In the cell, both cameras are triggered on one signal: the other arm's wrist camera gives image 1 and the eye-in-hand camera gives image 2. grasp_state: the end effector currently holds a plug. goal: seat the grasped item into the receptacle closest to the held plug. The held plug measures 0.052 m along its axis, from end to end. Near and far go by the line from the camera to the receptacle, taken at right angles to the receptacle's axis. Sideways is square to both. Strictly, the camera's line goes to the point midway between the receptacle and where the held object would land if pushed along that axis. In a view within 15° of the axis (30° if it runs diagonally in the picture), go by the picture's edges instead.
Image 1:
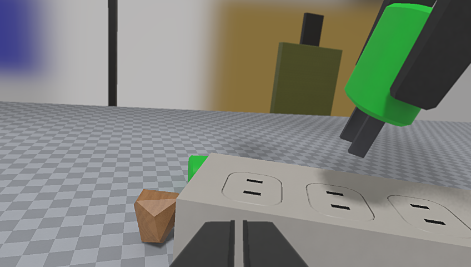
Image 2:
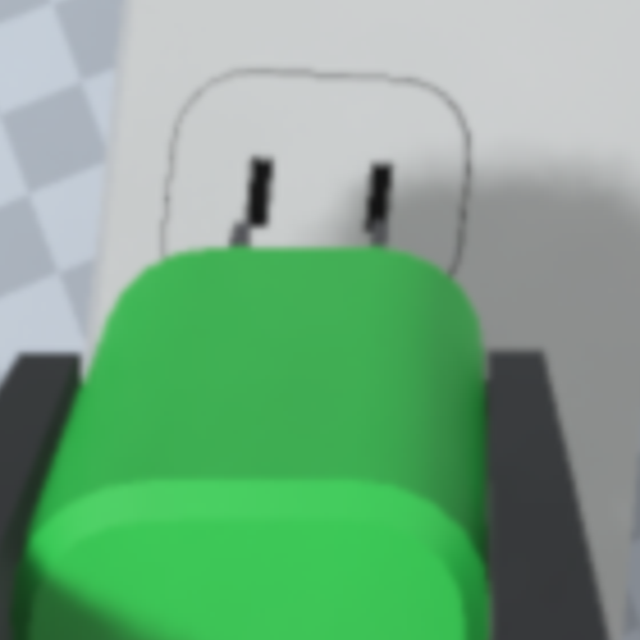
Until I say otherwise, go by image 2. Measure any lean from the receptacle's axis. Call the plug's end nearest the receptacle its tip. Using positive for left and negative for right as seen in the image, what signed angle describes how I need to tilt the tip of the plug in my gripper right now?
11°

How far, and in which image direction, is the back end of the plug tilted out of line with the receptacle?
11° to the left

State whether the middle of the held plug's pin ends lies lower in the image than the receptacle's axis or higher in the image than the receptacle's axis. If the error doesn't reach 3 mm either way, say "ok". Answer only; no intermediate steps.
ok

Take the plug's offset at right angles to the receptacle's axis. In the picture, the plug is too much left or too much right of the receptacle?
Too much left

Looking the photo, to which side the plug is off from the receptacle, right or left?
Left

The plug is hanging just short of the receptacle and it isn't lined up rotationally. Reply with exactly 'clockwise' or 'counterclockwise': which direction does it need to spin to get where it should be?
clockwise

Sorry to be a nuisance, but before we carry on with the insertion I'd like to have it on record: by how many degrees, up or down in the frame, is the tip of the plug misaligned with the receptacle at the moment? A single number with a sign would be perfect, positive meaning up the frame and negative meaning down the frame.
+13°
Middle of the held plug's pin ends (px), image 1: [350, 147]
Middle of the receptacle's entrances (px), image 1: [337, 199]
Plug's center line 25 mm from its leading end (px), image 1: [383, 89]
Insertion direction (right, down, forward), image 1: [-0.11, 0.97, 0.24]
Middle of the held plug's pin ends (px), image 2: [311, 251]
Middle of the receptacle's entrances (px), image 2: [319, 195]
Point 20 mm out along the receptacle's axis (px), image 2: [343, 241]
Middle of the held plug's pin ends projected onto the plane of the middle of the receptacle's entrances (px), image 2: [285, 192]
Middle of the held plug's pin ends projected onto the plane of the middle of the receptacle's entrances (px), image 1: [338, 203]

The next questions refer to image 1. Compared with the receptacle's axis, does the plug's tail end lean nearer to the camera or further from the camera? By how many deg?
Nearer, 5°

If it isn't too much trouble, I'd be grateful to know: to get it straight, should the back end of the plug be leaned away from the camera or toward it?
Away
